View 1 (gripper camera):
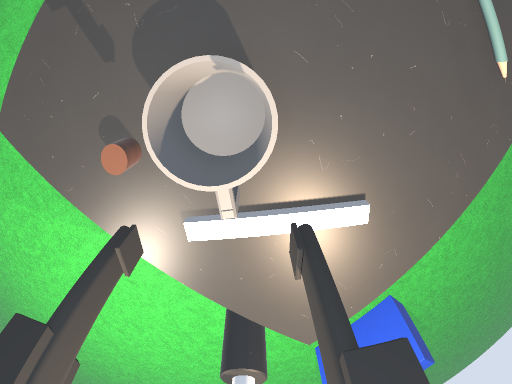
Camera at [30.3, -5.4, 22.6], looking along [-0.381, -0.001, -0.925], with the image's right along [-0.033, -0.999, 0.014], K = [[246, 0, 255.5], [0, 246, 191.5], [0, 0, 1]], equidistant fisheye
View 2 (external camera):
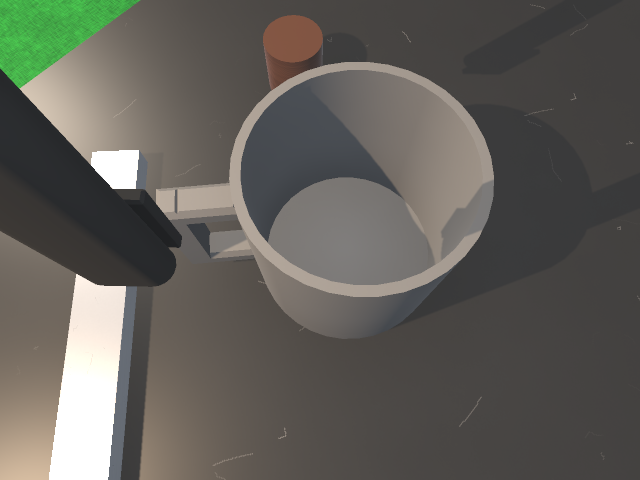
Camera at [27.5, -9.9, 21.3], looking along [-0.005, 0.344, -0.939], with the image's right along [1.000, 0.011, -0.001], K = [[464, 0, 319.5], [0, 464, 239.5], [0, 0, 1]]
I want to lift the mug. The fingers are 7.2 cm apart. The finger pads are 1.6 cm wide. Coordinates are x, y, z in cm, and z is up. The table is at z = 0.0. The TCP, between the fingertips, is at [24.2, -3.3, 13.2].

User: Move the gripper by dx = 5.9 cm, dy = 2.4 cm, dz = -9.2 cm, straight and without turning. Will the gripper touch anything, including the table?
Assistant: Yes
